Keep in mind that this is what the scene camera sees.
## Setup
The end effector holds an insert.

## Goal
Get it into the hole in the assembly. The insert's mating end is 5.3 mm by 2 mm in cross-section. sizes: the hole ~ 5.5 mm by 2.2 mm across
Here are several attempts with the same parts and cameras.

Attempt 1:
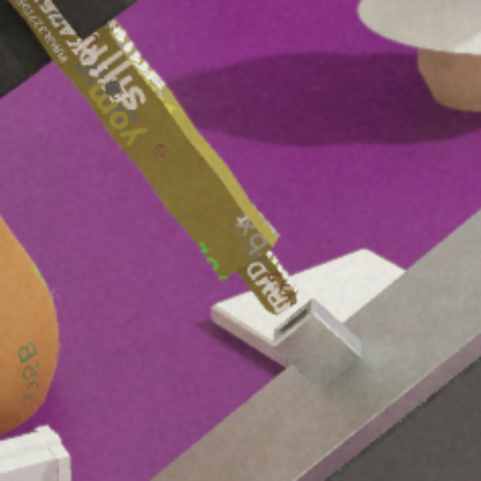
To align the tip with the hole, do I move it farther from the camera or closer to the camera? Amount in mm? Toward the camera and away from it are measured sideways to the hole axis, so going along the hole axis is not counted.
Closer, 3 mm
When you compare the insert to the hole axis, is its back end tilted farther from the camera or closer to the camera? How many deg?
Farther, 9°
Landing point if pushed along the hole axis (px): (292, 311)

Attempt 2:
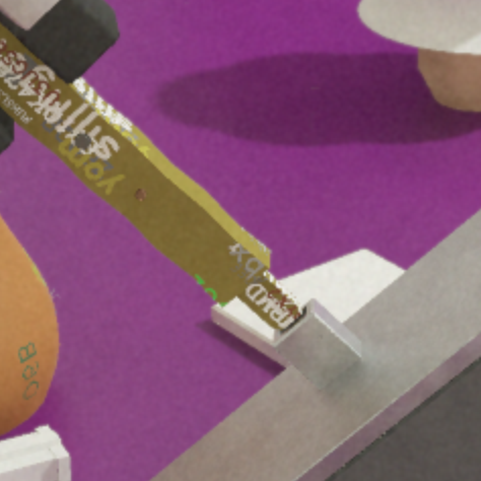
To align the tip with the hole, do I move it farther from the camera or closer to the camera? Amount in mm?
0 mm
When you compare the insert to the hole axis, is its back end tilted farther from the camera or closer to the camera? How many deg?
0°
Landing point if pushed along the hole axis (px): (292, 320)

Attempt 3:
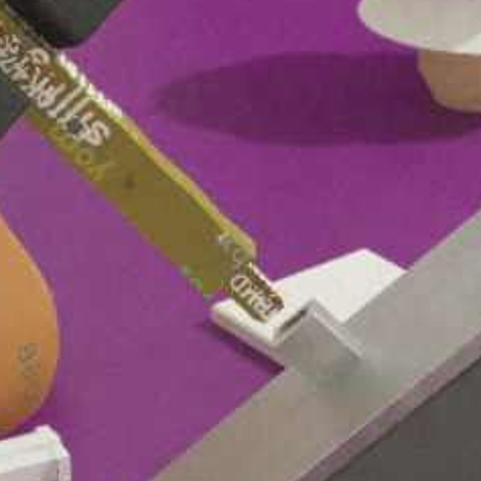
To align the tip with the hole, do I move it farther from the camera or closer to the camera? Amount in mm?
Closer, 2 mm
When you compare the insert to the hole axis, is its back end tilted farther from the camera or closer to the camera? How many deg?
Closer, 1°
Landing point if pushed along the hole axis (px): (284, 322)

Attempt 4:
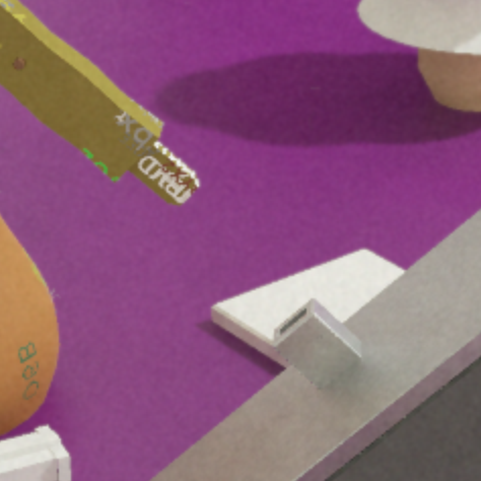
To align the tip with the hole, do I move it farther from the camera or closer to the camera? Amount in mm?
Farther, 1 mm
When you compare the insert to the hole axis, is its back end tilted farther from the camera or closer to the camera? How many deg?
Farther, 3°
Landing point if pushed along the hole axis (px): (308, 306)

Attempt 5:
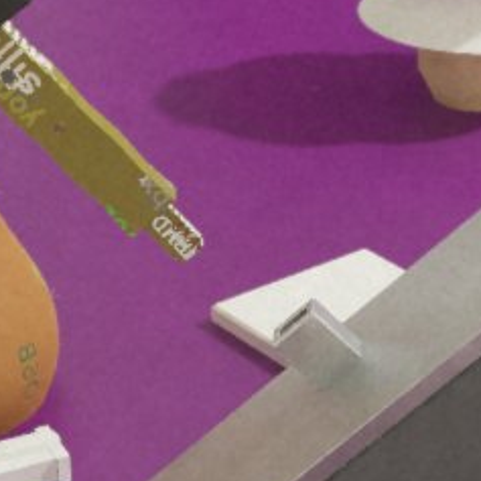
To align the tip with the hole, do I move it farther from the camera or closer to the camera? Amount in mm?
Closer, 34 mm
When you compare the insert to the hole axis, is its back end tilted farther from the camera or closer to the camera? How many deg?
Farther, 1°
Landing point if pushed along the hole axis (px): (227, 283)

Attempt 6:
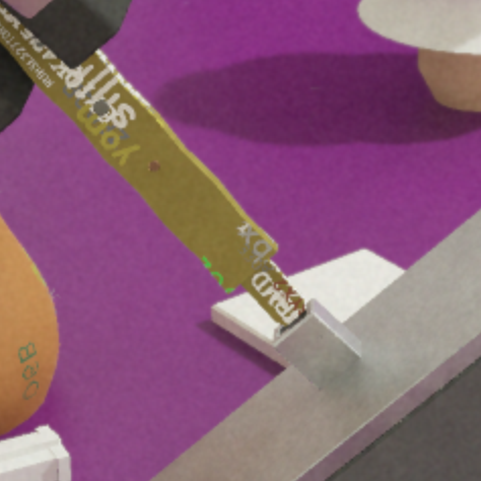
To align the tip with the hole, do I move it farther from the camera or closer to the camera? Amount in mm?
Farther, 1 mm
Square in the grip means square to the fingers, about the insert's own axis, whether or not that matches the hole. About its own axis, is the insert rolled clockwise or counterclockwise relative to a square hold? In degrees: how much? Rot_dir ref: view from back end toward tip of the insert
Counterclockwise, 17°
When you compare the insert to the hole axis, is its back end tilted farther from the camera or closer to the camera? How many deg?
Farther, 12°
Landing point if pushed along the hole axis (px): (298, 318)

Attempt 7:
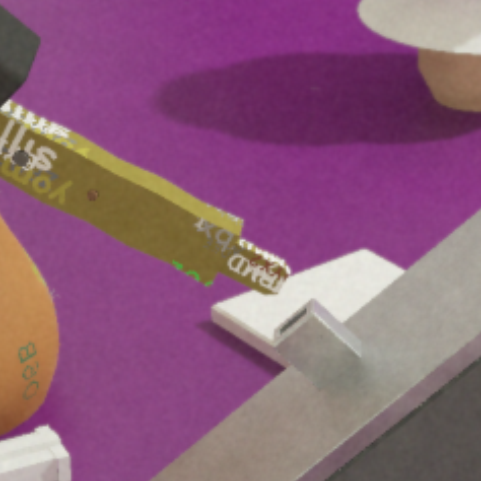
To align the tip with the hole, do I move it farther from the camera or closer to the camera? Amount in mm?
Farther, 1 mm
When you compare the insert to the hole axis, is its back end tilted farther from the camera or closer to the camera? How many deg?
Farther, 10°
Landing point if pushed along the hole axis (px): (309, 307)

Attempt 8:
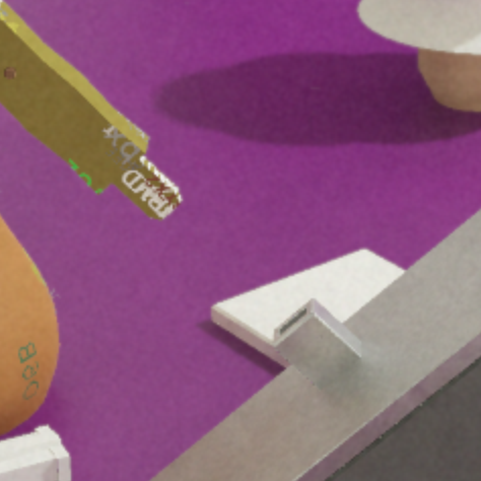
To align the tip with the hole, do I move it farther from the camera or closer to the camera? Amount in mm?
0 mm
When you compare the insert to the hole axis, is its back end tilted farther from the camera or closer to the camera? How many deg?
0°
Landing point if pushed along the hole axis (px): (292, 321)
